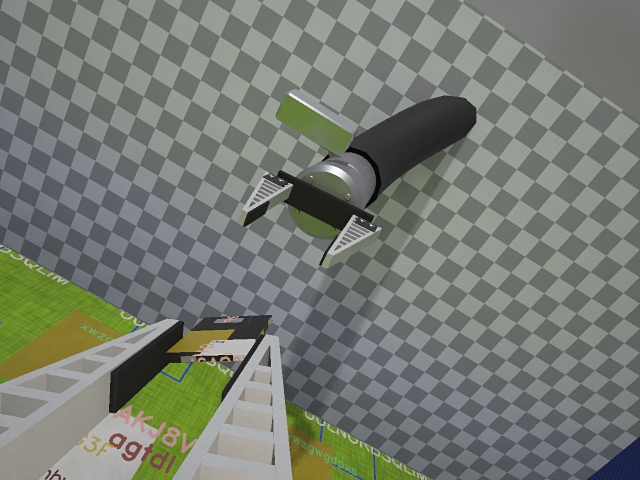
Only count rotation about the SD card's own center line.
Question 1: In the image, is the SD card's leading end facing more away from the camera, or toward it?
away

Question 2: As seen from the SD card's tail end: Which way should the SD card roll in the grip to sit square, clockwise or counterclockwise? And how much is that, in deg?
11 deg clockwise

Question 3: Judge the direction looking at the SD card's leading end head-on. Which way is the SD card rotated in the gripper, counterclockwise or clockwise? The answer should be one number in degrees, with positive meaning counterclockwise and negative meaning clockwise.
-11
